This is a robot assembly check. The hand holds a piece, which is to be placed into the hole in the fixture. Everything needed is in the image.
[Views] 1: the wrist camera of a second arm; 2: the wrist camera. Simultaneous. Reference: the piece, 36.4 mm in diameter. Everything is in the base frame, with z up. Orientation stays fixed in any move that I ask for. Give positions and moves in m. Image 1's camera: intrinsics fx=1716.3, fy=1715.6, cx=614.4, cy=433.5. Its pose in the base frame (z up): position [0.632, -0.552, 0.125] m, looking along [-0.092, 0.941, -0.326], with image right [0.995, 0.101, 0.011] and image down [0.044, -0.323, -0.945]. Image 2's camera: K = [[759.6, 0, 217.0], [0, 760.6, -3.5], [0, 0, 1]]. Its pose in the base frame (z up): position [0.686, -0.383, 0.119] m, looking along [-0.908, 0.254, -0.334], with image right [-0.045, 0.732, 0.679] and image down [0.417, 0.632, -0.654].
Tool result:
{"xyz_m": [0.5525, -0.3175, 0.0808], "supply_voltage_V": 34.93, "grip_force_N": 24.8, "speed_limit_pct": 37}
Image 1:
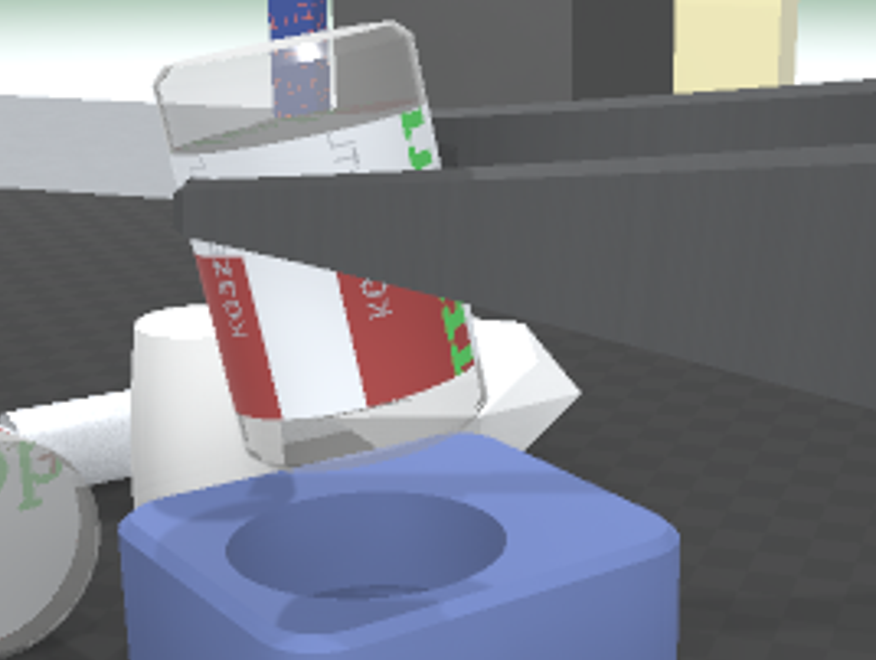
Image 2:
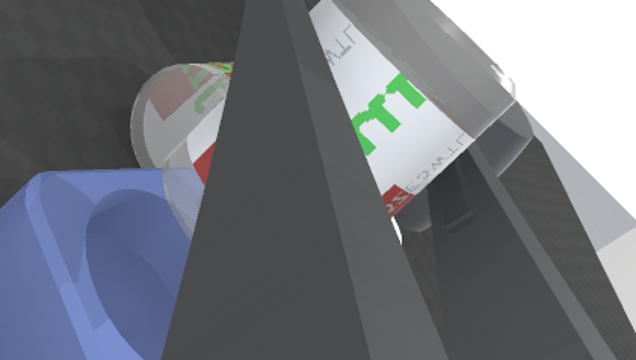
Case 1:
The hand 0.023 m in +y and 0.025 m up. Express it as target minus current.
[0.0000, 0.0230, 0.0250]
